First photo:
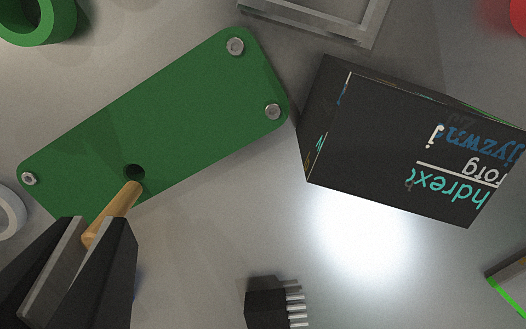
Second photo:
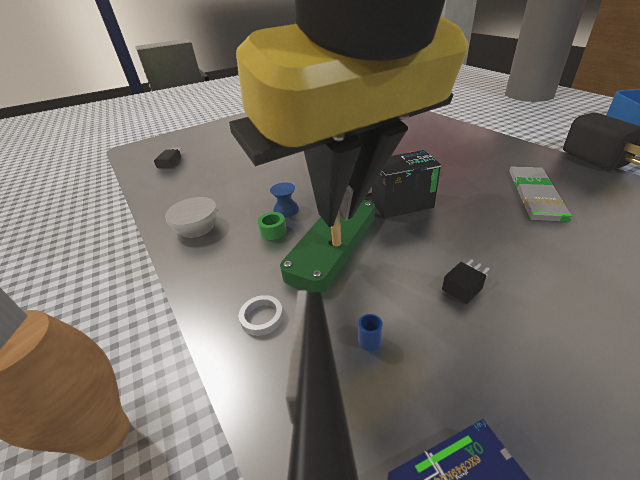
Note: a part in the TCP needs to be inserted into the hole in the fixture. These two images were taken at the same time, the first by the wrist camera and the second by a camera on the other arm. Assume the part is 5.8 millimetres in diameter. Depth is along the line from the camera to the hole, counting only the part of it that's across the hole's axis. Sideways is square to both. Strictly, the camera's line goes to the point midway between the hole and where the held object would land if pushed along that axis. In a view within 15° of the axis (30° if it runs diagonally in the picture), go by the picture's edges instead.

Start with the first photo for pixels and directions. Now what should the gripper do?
Move the part 2.8 mm left and 3.5 mm closer to the camera. Then push it straight in.
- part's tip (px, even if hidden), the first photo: [134, 187]
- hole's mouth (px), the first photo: [134, 173]
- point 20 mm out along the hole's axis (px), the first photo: [105, 207]
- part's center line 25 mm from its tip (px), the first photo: [97, 234]
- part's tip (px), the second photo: [336, 244]
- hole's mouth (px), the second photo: [333, 242]
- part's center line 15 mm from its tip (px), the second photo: [335, 225]
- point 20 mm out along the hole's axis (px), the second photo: [331, 217]
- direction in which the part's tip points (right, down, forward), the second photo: [0.07, 0.79, 0.62]
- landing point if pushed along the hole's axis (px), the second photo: [337, 245]
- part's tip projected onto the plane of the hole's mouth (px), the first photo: [136, 185]
